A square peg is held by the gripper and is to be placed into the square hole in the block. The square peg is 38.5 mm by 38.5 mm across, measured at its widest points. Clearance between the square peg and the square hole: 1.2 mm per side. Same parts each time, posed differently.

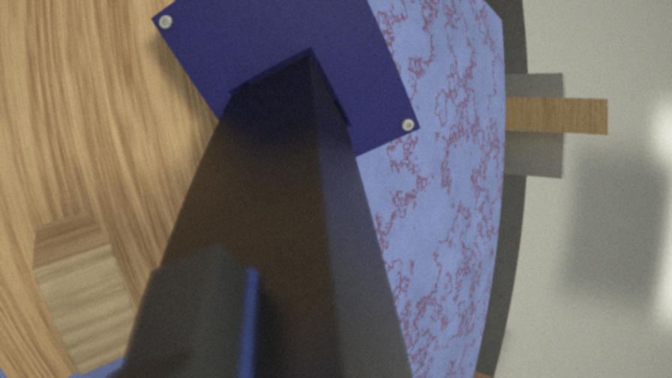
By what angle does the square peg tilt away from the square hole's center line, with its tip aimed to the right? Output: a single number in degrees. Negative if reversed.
0

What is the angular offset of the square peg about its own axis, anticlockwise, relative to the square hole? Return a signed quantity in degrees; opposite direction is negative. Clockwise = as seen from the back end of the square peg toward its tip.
0

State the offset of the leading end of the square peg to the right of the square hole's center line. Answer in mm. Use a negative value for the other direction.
0

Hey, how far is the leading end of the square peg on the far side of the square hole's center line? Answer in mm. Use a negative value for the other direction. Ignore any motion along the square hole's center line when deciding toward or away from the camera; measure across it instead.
0

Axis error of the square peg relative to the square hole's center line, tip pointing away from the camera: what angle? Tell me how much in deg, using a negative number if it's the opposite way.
0
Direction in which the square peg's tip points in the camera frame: [-0.09, -0.58, 0.81]

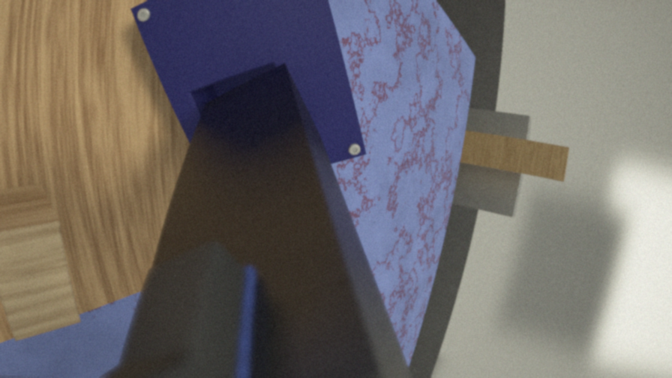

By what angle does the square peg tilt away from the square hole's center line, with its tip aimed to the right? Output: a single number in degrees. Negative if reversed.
-4

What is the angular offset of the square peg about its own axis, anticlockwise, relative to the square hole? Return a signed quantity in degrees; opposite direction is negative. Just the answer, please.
+8

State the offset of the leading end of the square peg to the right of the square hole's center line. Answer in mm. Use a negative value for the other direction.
+9

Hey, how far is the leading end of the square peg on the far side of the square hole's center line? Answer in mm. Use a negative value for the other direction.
-5

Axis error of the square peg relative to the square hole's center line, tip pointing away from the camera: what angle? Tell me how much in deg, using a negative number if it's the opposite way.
+2
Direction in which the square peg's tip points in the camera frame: [-0.20, -0.55, 0.81]

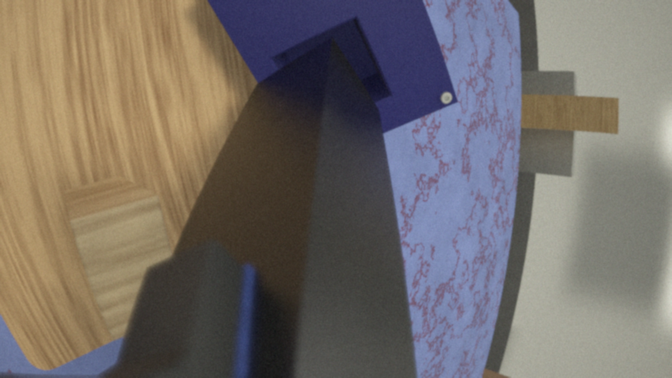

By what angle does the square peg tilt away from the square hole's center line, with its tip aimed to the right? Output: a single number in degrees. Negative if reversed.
+5

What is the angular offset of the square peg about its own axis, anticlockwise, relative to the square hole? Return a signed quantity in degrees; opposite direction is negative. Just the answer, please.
+7

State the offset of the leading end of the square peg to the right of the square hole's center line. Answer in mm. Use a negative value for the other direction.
-8

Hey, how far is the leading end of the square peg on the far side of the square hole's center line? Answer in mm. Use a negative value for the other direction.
+4

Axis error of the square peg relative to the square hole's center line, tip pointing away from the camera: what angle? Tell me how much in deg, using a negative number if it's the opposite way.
-3
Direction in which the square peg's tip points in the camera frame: [0.02, -0.63, 0.77]

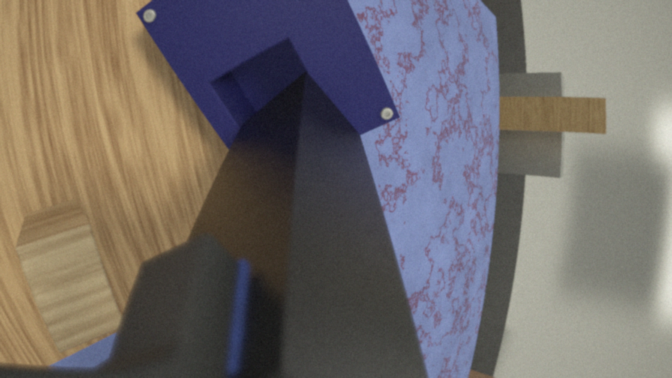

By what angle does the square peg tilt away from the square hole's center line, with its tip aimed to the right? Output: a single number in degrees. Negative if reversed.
+3

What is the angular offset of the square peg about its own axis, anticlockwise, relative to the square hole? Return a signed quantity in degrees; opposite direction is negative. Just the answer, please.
+12

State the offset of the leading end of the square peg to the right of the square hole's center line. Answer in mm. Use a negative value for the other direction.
+15

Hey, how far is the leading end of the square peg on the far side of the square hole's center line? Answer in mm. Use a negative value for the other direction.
+10

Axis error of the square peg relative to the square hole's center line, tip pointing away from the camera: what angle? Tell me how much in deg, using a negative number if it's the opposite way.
+4
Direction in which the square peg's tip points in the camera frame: [-0.06, -0.52, 0.85]

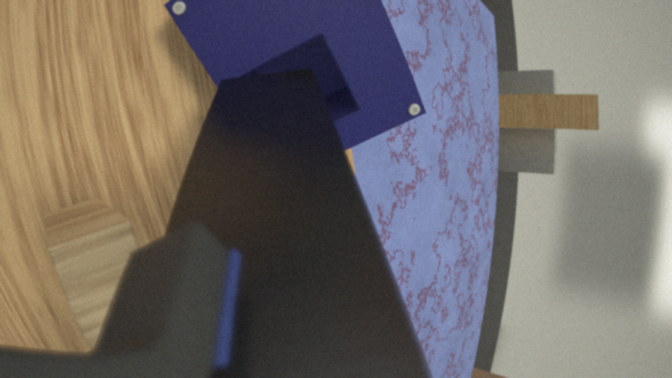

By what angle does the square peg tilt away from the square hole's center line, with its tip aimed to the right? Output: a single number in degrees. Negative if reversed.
-3

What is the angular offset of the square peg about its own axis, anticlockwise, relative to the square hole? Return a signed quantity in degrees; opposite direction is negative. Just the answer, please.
-23

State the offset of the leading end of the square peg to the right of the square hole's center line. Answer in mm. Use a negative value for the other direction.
-13

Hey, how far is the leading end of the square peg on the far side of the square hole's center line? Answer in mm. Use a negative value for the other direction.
+6

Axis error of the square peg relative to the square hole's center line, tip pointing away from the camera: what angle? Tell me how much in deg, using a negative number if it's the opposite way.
0
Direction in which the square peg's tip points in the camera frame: [-0.17, -0.57, 0.81]

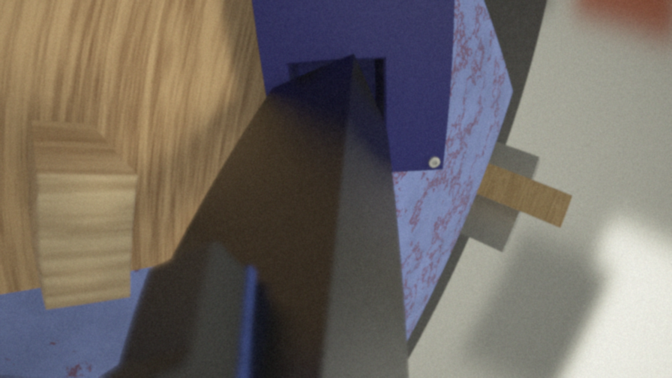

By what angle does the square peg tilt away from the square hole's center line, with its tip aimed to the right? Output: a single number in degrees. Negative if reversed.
+5

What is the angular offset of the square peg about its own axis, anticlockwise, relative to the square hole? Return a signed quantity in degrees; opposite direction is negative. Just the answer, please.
+20

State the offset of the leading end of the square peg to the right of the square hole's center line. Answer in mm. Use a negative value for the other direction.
-3

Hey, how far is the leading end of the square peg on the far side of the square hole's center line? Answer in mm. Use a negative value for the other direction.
0

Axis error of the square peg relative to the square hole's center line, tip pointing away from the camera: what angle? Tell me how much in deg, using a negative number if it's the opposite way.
0
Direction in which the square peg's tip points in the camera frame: [0.07, -0.59, 0.80]

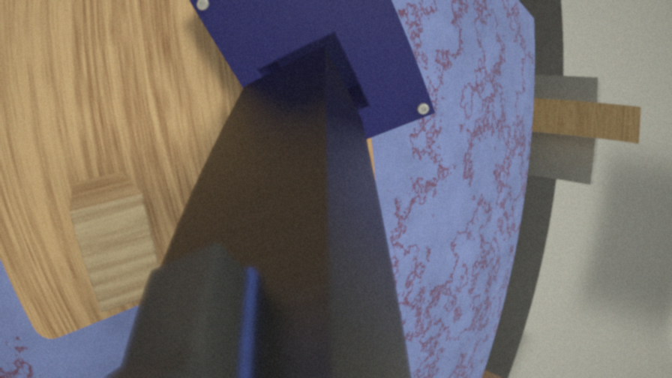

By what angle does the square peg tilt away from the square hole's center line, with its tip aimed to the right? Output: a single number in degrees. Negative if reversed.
-3

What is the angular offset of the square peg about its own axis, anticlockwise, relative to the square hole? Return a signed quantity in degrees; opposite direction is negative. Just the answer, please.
0

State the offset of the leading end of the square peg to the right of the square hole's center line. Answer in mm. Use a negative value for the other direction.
-3

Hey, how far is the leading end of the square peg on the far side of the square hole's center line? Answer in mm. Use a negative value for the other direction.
0

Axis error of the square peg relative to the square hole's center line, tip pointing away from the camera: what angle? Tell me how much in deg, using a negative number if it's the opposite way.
0
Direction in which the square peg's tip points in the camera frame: [-0.03, -0.61, 0.79]

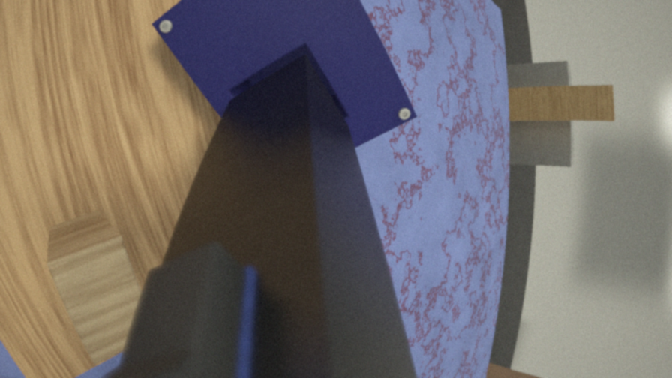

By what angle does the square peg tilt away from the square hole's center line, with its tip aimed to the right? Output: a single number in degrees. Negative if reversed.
0

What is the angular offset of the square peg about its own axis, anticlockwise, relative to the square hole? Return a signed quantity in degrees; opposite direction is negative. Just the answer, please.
0

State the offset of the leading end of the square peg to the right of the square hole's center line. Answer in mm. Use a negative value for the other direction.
+1

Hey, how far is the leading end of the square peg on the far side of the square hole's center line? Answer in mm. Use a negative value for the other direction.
0

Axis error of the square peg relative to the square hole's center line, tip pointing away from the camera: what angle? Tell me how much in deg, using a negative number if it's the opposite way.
0
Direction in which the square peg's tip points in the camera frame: [-0.09, -0.58, 0.81]
